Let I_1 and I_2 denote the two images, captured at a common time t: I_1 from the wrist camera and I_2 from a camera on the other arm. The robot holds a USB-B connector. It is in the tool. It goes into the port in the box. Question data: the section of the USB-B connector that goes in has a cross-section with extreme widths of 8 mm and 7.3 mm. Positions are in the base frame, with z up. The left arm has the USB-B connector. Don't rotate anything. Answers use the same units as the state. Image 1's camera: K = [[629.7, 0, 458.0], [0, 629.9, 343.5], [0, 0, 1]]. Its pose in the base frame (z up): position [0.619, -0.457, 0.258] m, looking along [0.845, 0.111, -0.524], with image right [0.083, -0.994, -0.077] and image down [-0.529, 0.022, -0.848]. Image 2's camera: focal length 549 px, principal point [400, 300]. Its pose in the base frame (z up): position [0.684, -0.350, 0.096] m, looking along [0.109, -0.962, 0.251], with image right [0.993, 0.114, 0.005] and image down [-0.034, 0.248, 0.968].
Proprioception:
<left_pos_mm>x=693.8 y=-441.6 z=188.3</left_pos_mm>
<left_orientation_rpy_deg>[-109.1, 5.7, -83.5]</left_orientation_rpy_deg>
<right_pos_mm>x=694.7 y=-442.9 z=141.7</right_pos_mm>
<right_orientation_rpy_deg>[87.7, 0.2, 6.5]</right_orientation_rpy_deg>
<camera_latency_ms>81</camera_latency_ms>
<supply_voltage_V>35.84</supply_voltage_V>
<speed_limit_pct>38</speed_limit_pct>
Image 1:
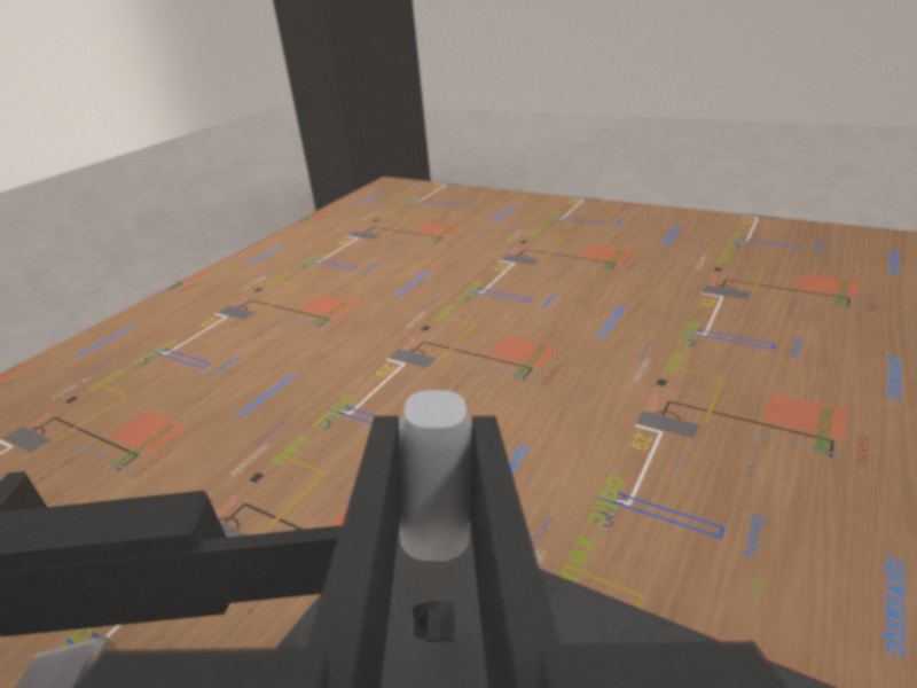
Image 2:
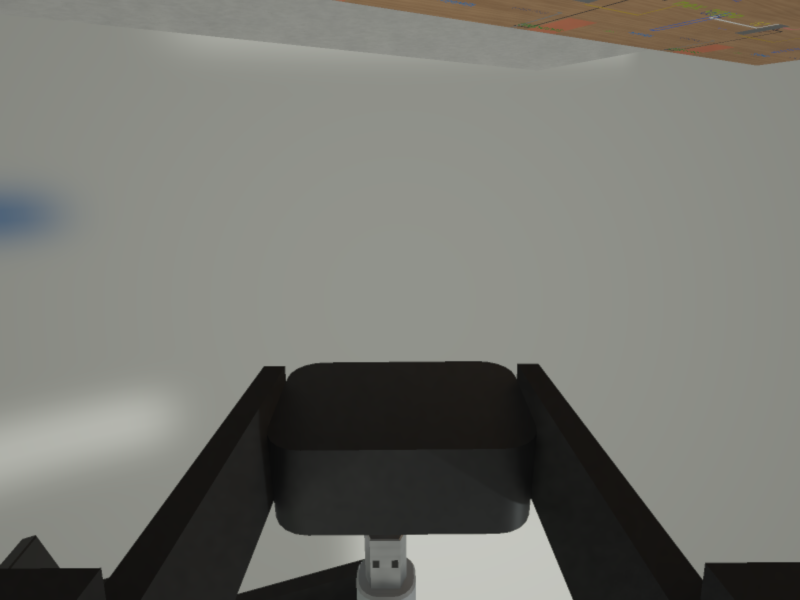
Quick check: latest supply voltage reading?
35.84 V
